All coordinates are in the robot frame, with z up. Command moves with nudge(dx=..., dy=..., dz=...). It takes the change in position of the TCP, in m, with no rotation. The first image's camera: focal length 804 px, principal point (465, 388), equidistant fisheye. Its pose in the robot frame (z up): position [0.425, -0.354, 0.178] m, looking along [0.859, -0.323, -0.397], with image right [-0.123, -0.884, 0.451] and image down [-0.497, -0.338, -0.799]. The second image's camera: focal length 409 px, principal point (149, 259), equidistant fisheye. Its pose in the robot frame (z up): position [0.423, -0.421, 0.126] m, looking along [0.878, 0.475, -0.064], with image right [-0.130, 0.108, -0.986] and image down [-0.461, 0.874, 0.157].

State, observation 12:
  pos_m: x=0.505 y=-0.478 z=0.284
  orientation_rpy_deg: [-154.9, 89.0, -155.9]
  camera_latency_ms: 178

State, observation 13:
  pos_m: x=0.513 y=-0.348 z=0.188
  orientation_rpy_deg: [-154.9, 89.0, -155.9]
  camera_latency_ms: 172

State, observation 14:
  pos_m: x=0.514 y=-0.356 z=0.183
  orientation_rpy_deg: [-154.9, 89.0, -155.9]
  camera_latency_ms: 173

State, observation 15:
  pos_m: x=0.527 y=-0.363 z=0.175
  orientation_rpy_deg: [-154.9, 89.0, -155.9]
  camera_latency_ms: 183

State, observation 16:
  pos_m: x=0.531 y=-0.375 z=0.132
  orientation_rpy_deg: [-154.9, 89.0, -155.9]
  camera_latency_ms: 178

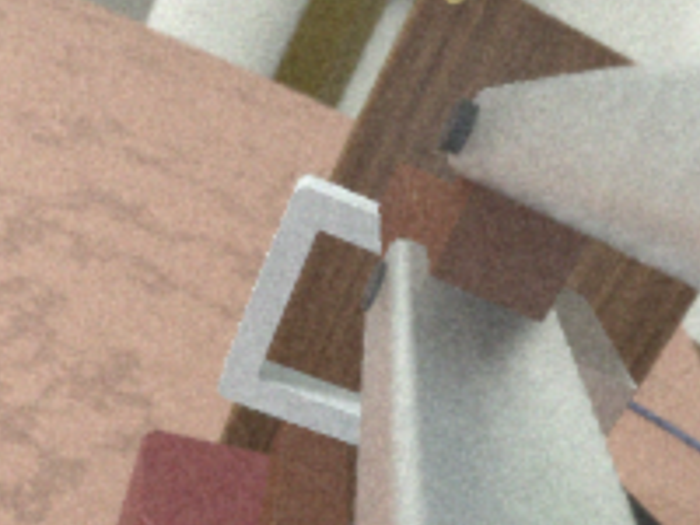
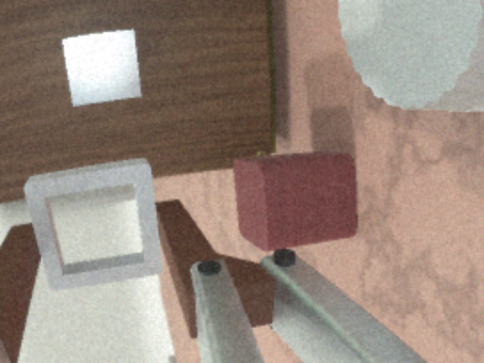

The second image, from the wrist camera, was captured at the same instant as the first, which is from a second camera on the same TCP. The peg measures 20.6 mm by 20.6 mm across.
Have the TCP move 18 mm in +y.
nudge(dx=0.000, dy=0.018, dz=0.000)
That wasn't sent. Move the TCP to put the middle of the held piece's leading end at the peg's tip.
nudge(dx=0.012, dy=-0.043, dz=-0.008)
